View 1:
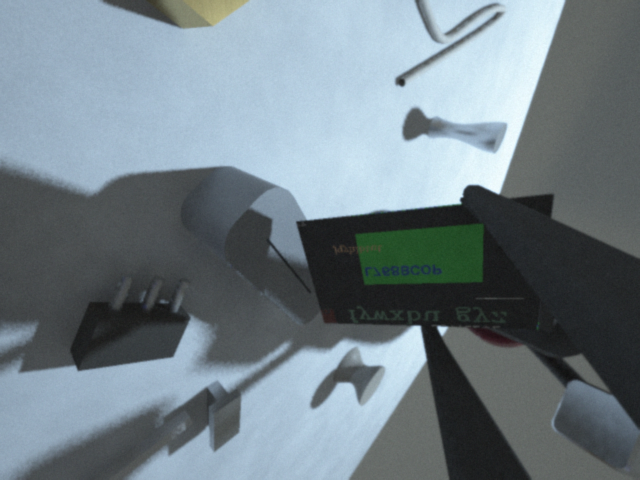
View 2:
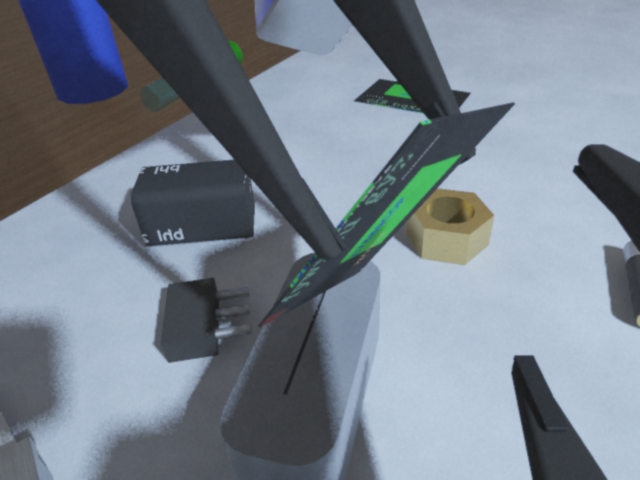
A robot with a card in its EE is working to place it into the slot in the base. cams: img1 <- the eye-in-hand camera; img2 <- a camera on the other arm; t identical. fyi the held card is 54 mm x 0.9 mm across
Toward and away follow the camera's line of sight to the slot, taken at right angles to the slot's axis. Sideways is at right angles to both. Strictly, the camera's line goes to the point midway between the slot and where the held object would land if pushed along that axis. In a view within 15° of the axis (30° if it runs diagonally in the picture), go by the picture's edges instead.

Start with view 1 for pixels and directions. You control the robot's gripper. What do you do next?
Tilt the card's rear end 31.7 degrees toward the bottom of the picture and 5.8 degrees to the near side, pivoting on its tip. Turn it 28.6 degrees counterclockwise, as seen from its rear end. Move the card 2.3 mm toward the bottom of the picture and 4.0 mm to the far side. Then guide it straight in.
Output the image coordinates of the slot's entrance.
(292, 269)
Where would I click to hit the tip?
(311, 276)
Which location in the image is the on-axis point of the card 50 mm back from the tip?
(431, 272)
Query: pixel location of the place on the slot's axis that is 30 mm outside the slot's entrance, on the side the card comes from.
(339, 301)
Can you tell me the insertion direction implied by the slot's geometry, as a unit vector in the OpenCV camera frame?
[-0.72, -0.39, 0.57]
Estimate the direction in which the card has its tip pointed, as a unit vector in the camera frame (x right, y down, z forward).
[-0.93, 0.07, 0.35]
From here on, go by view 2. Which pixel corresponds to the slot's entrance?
(309, 331)
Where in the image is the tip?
(313, 296)
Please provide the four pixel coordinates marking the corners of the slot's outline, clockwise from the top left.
(326, 282), (329, 282), (287, 392), (283, 391)
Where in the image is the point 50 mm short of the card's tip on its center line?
(393, 205)
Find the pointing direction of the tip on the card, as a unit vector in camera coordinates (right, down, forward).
[-0.48, 0.61, 0.63]
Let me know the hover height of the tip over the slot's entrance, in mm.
13.8 mm
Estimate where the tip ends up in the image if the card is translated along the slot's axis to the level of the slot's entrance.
(316, 323)
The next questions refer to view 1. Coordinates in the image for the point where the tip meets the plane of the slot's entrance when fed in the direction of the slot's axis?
(290, 263)
